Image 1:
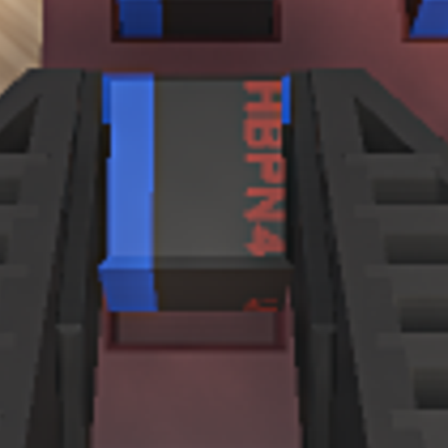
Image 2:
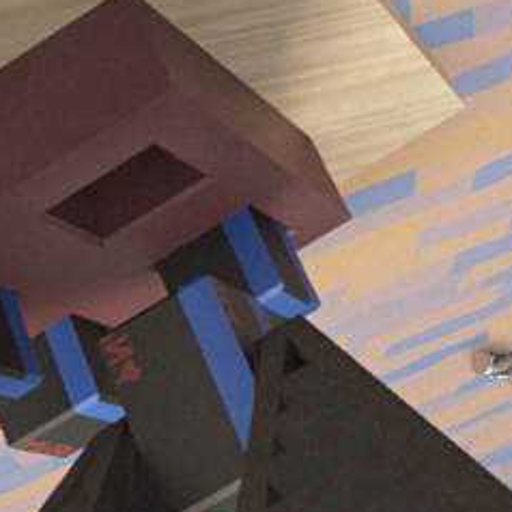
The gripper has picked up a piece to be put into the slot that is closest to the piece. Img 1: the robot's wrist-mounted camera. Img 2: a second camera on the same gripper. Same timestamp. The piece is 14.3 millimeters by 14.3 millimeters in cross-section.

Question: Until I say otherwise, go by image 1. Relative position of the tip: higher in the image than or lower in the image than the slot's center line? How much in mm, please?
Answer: 0.0 mm
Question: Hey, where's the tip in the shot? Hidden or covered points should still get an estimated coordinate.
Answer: (196,222)
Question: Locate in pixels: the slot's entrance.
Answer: (196,255)
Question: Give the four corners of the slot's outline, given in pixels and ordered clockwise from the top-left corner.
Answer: (115,171), (276,171), (280,342), (112,342)
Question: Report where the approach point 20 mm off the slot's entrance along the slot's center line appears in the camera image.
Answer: (196,212)
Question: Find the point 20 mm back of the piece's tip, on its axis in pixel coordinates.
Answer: (196,171)
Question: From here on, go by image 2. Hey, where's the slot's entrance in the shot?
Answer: (128,198)
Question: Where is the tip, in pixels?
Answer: (178,315)
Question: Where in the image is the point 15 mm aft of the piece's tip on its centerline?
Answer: (231,439)
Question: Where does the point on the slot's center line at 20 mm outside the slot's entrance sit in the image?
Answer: (193,351)
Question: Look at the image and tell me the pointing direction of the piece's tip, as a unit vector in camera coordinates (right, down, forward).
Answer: [-0.39, -0.77, 0.50]
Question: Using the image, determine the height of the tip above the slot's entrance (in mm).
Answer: 15.5 mm
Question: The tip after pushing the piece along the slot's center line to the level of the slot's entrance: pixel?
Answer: (128,198)
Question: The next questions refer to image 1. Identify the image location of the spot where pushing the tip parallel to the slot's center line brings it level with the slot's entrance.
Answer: (196,255)
